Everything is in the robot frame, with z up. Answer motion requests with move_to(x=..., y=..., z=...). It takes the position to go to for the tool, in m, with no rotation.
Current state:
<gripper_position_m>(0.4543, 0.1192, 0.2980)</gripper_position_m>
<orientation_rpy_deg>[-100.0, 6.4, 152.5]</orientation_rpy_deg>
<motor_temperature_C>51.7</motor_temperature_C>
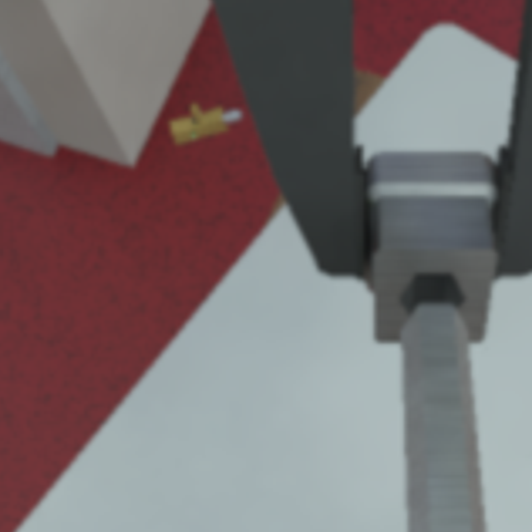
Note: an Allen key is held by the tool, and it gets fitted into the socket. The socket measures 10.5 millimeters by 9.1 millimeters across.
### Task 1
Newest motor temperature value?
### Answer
51.7 C
